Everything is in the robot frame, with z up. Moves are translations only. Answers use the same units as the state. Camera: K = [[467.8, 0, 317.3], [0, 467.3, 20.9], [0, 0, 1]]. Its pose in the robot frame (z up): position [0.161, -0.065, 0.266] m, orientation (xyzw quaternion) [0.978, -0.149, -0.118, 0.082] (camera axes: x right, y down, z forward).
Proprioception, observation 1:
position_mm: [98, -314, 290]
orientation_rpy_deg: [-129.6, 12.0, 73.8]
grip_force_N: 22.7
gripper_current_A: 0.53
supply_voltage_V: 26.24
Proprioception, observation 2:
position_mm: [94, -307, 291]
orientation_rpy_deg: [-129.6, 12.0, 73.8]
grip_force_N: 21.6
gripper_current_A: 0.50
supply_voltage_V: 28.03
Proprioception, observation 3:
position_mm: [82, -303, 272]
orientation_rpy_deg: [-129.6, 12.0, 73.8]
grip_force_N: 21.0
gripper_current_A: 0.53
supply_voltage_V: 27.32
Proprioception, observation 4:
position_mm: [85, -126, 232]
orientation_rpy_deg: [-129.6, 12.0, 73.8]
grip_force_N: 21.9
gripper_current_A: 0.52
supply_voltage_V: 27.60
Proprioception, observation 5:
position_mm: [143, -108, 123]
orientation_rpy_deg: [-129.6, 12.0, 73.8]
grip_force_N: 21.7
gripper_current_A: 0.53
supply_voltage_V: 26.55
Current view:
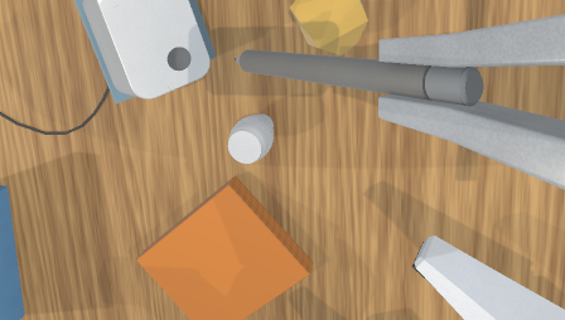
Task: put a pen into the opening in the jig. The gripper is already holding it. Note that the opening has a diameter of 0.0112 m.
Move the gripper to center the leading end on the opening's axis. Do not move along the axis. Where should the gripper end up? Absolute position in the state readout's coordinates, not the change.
[127, -98, 141]
